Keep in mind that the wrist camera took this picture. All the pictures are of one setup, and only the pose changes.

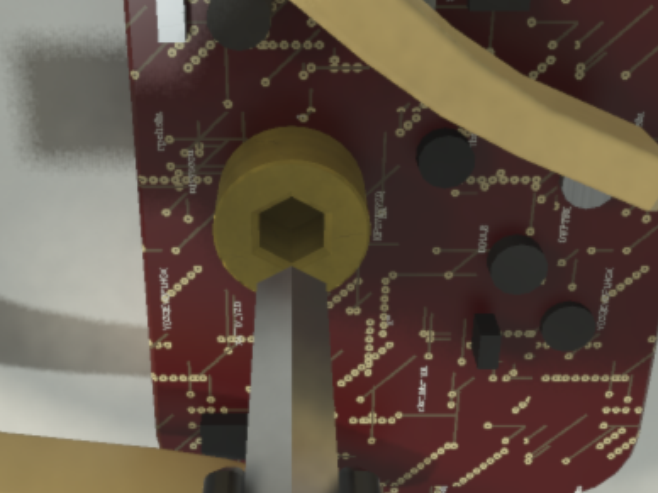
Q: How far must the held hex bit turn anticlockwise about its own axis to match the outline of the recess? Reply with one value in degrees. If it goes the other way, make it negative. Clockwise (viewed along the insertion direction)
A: 0

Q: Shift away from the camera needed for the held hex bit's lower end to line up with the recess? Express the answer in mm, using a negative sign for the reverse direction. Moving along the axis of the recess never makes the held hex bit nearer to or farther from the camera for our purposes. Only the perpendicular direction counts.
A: 0.0

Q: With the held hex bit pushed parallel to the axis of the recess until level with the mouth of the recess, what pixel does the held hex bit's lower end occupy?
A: (291, 233)

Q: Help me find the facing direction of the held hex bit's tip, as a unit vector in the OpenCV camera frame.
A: [0.00, -0.44, 0.90]

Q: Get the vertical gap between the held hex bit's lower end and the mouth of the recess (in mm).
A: 15.0 mm

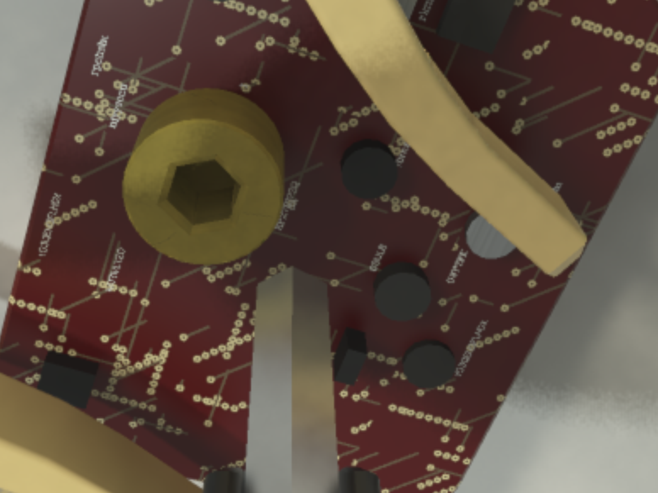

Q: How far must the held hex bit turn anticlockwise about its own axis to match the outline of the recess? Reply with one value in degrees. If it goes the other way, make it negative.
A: -19

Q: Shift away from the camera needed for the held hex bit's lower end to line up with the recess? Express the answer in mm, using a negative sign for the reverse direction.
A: -4.1

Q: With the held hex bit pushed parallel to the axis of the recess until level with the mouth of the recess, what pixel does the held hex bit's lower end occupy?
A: (292, 234)

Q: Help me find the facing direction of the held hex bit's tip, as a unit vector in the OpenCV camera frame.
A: [0.00, -0.44, 0.90]

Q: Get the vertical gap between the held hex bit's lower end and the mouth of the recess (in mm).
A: 14.8 mm

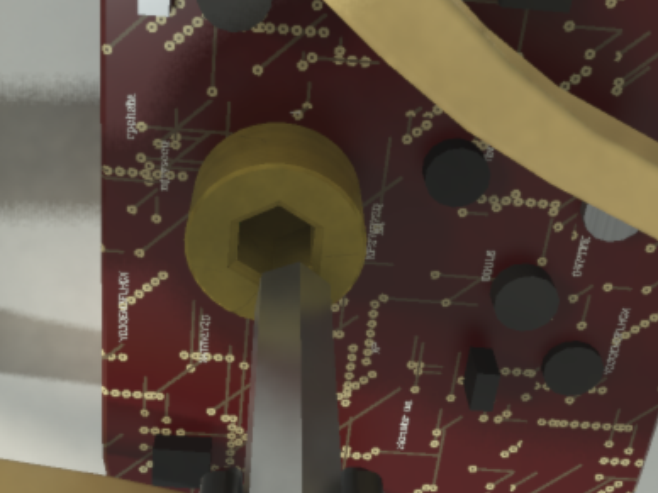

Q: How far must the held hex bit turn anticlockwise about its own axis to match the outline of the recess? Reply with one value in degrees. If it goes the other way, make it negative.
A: 6

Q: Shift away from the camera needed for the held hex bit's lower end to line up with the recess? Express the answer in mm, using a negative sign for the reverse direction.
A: -5.3

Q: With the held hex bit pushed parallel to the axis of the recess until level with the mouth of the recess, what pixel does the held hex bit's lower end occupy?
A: (292, 292)

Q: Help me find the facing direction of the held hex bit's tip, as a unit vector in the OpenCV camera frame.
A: [0.00, -0.46, 0.89]

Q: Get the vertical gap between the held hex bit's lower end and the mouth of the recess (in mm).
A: 0.1 mm

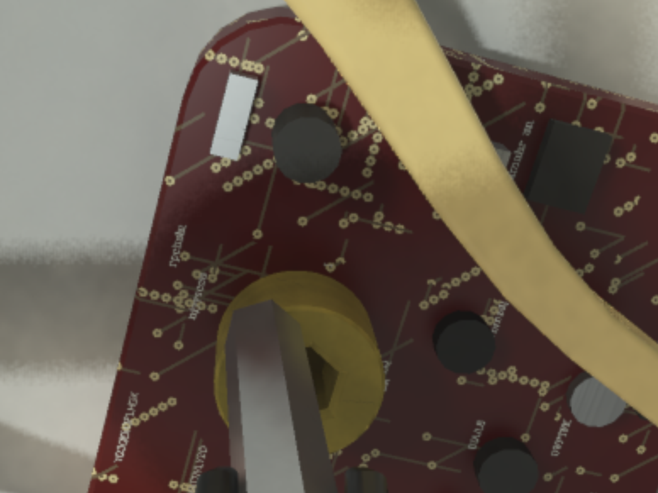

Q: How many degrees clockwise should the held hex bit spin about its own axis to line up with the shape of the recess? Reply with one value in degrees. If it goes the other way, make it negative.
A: 1

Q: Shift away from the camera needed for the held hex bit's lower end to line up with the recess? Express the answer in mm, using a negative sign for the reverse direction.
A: 7.0

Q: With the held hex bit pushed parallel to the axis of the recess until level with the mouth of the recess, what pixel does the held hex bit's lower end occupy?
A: (261, 331)

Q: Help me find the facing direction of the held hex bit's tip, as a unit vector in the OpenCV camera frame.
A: [-0.09, -0.31, 0.95]

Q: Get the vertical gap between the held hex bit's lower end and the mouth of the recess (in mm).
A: 0.3 mm

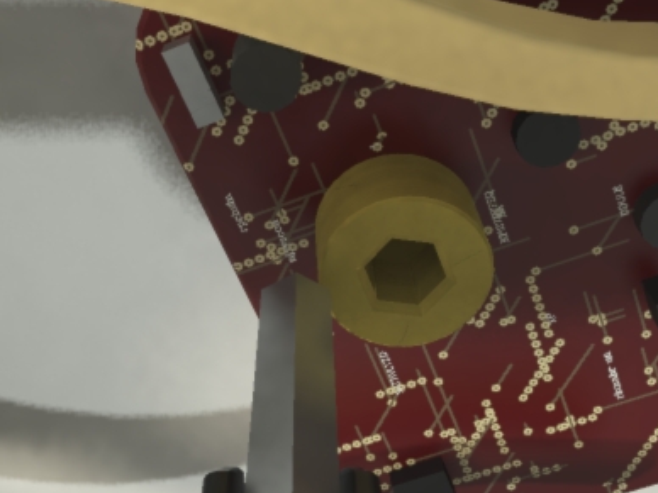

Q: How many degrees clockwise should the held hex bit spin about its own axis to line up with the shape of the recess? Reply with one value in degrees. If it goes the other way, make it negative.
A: -22

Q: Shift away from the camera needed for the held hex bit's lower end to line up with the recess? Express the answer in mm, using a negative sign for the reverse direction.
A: -0.7

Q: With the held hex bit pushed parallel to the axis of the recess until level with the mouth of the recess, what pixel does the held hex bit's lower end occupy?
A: (295, 294)

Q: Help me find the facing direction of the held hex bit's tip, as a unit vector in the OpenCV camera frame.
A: [0.01, -0.41, 0.91]

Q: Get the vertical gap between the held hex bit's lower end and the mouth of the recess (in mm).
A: 2.0 mm

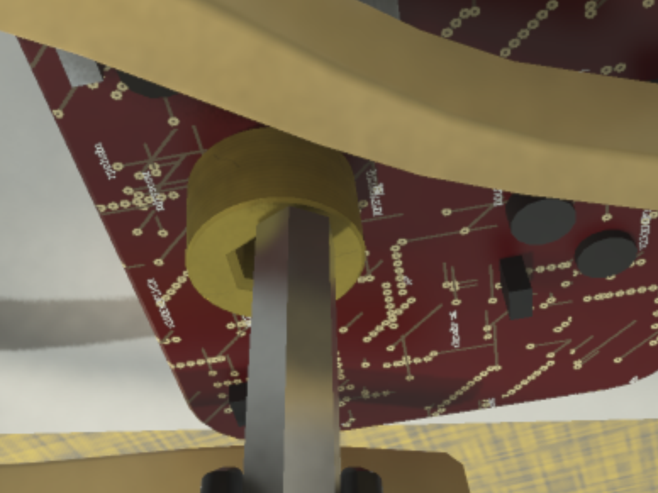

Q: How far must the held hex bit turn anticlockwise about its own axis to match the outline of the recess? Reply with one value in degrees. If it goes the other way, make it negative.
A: 1

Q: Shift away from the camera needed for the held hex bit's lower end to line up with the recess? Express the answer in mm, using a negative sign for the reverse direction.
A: 5.1

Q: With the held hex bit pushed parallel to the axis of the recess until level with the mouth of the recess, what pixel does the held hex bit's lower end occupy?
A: (295, 229)

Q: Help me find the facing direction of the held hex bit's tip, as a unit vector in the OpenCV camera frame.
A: [0.01, -0.68, 0.73]

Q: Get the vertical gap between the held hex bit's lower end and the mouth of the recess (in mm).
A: 0.4 mm

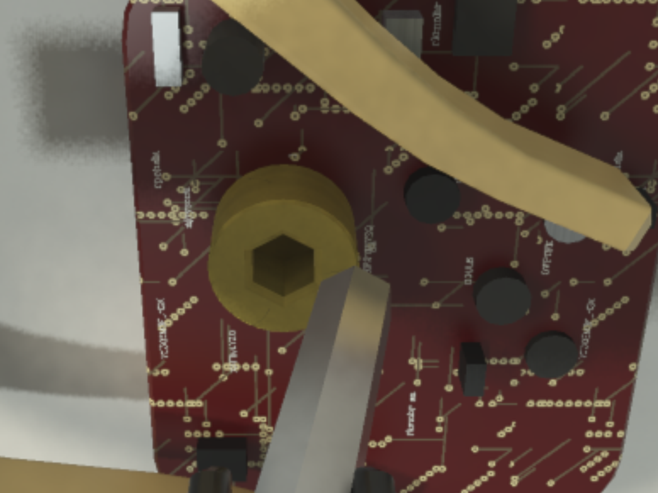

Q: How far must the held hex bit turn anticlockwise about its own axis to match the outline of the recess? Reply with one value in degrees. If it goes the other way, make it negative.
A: -4

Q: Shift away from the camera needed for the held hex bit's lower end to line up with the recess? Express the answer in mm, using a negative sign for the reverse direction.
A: 6.2

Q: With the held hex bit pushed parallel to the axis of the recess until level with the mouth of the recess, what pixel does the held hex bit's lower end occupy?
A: (348, 222)

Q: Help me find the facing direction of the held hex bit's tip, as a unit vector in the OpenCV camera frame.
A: [0.18, -0.44, 0.88]

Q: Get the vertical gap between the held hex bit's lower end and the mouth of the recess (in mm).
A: 17.8 mm

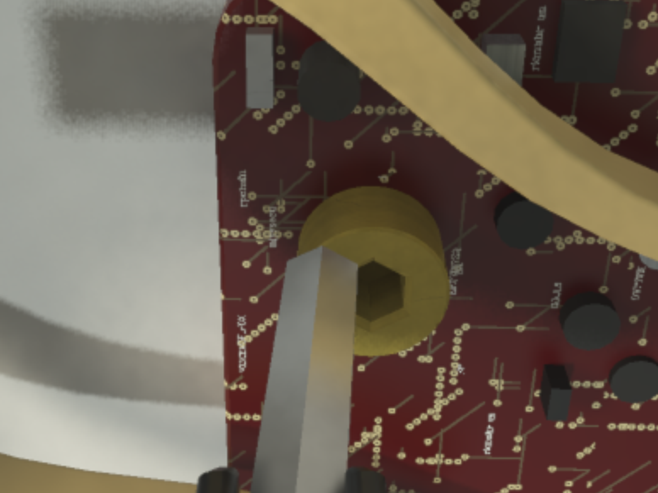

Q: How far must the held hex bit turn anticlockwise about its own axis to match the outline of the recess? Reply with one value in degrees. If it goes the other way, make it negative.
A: 0

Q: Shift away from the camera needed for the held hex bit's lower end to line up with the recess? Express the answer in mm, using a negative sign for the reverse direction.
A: 11.9

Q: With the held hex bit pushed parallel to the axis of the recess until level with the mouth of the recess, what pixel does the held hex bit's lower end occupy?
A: (323, 212)

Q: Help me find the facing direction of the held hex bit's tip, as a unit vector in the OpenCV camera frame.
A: [0.09, -0.52, 0.85]

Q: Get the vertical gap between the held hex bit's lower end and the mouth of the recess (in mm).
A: 14.3 mm
